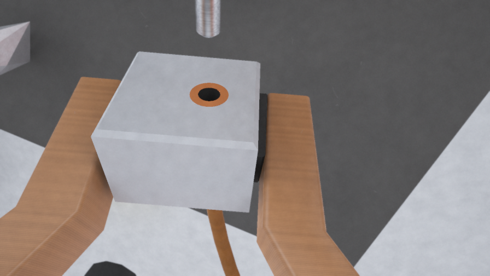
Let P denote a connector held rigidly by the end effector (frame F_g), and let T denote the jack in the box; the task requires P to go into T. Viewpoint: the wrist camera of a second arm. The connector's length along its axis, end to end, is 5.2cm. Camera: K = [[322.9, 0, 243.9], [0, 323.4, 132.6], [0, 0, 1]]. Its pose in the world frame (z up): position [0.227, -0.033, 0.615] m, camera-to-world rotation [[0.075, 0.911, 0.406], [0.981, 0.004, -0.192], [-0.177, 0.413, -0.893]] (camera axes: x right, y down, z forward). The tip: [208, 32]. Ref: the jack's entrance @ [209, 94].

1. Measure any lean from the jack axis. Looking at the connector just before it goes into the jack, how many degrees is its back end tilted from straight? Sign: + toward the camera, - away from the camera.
+7°

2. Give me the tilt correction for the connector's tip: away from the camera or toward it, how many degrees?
Toward the camera, 7°

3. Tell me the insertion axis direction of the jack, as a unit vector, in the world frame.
[0.93, -0.20, -0.32]

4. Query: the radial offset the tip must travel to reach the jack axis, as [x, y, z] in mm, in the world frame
[0.0, 0.0, 0.0]

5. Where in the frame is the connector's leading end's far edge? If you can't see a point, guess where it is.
[208, 27]

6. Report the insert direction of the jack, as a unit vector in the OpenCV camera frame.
[-0.07, 0.71, 0.70]

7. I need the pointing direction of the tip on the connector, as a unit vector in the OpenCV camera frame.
[-0.08, 0.62, 0.78]

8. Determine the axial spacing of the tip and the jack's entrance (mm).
13 mm

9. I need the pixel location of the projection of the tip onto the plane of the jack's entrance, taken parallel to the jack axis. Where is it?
[209, 94]

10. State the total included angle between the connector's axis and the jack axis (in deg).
7°

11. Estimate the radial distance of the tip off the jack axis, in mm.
0 mm
